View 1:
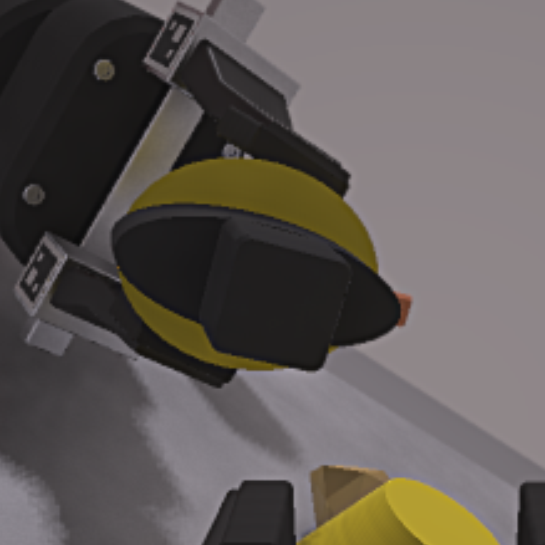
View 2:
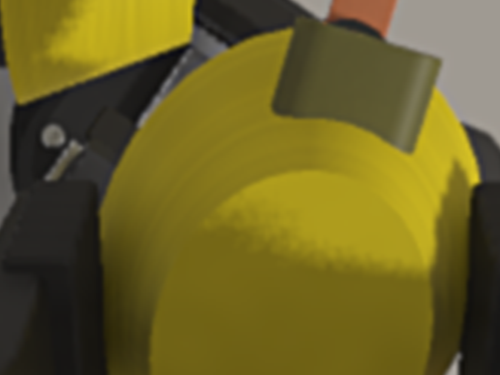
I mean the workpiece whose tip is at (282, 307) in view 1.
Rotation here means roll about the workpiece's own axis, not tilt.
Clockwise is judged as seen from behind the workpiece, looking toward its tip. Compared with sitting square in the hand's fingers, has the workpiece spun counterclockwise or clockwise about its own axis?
clockwise

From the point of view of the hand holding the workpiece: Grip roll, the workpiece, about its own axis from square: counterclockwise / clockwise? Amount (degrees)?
16° clockwise

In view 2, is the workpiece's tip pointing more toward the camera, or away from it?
away
